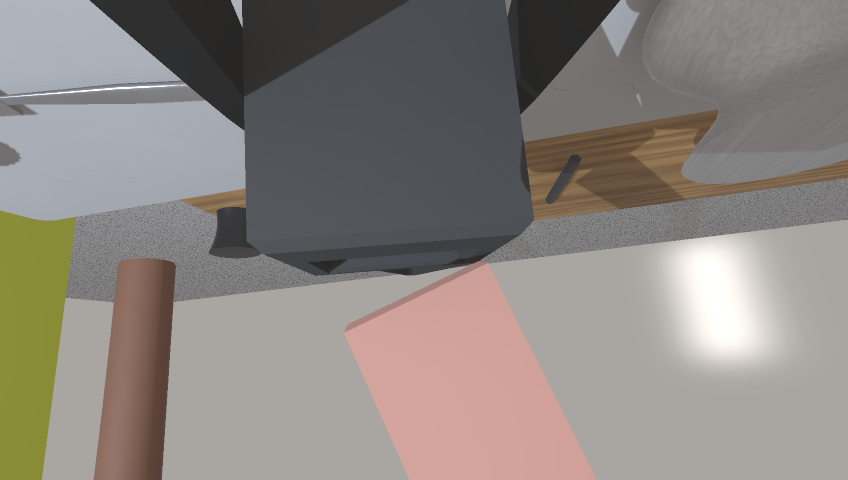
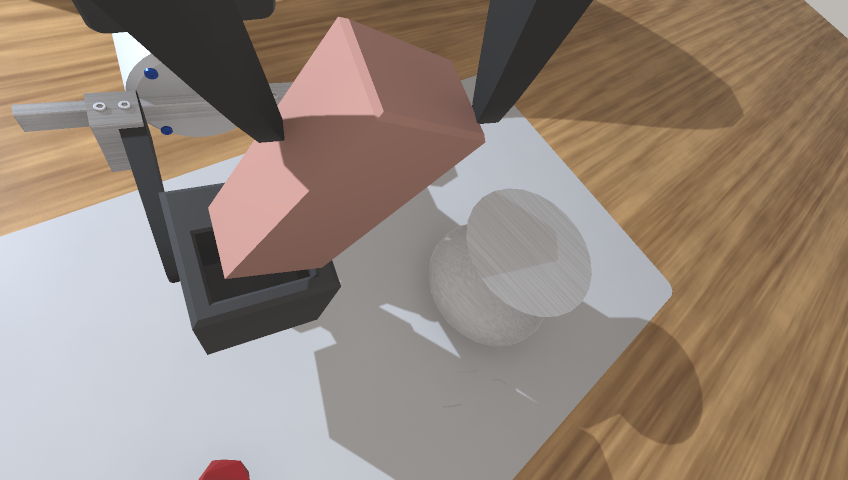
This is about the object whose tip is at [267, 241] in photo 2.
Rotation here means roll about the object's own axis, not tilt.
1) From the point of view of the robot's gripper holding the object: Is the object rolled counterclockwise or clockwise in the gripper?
Counterclockwise

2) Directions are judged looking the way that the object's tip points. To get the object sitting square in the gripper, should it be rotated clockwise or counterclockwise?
Clockwise

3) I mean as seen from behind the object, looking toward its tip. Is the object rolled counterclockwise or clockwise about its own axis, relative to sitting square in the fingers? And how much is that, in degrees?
Counterclockwise, 17 deg

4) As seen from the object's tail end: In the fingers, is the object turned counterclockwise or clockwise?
Counterclockwise

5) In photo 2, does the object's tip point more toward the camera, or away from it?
Away
